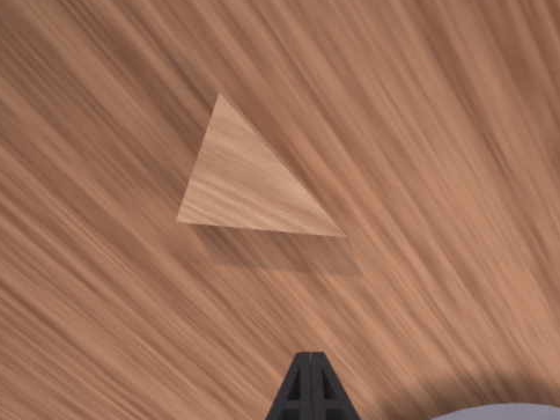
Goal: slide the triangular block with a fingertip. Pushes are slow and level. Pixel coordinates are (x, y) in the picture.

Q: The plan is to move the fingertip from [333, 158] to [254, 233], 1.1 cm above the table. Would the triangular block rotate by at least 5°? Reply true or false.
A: true
